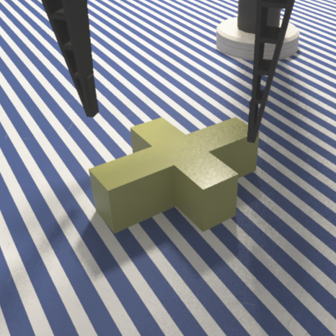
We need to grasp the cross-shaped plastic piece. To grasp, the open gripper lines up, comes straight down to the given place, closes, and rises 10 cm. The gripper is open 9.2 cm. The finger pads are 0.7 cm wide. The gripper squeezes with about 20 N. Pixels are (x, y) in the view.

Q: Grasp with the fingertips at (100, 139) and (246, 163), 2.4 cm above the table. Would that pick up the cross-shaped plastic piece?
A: Yes.
